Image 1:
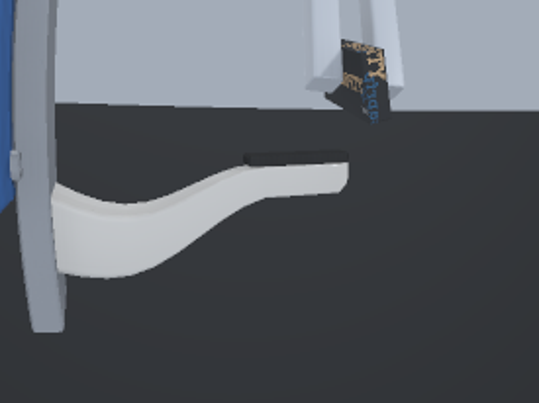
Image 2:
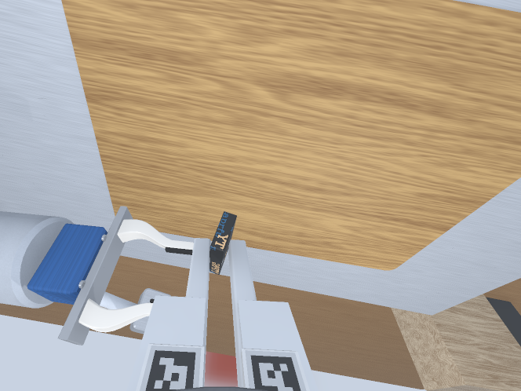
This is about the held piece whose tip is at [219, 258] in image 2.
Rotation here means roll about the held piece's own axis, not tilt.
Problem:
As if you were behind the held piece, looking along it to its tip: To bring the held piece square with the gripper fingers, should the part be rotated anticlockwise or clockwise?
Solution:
anticlockwise

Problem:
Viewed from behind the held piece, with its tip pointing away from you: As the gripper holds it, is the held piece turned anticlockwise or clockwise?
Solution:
clockwise

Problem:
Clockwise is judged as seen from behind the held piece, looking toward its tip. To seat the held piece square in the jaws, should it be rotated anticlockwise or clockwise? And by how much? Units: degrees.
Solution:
anticlockwise, 18 degrees

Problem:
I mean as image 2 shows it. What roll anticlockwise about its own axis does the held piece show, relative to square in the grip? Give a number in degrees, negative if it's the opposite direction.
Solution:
-18
